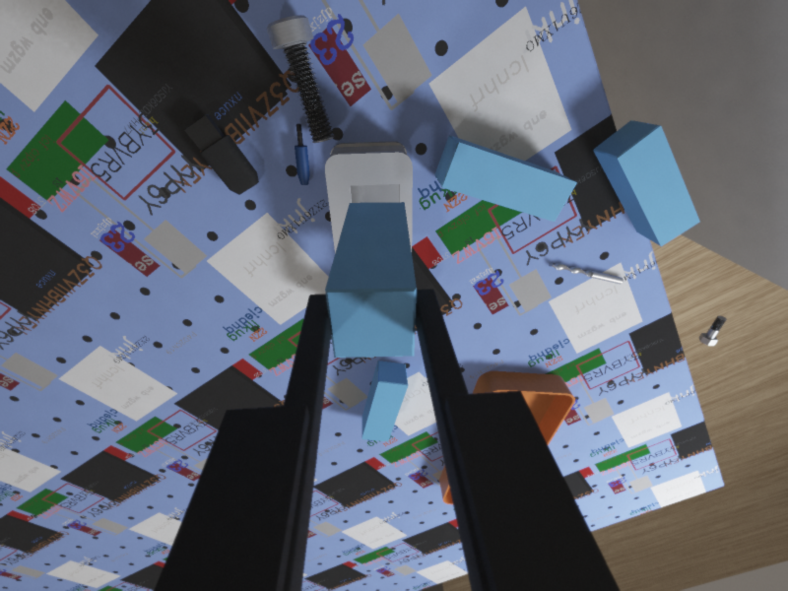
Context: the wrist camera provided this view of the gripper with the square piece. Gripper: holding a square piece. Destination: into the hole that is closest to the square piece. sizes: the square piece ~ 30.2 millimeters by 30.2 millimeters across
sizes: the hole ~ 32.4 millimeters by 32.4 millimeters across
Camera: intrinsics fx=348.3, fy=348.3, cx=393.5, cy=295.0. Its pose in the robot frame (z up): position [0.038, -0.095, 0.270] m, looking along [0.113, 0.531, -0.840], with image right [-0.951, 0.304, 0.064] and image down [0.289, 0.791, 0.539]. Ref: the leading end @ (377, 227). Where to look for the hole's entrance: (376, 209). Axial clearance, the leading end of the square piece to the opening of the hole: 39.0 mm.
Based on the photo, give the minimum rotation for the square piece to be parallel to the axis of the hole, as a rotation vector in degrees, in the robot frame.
[-1, -2, 0]
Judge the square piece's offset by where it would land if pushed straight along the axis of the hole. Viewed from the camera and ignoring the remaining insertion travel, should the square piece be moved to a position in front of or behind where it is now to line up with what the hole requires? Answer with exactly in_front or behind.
behind
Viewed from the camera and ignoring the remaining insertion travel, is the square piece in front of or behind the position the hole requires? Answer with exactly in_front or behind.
in_front
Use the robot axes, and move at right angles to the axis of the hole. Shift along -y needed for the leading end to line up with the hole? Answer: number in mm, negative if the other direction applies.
-2.2
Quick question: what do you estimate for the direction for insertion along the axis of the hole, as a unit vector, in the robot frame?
[0.00, 0.00, -1.00]
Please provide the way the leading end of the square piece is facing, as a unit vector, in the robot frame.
[-0.04, 0.01, -1.00]
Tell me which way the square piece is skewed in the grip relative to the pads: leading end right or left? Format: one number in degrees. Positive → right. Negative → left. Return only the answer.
3
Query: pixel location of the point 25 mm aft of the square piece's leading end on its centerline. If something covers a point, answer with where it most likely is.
(376, 246)
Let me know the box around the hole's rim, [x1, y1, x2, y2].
[349, 184, 400, 233]
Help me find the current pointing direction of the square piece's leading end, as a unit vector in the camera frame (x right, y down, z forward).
[-0.02, -0.54, 0.84]
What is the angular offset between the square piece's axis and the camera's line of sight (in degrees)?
22
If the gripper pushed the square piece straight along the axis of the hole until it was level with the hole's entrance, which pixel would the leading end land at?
(376, 205)
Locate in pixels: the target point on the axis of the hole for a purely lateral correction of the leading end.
(377, 231)
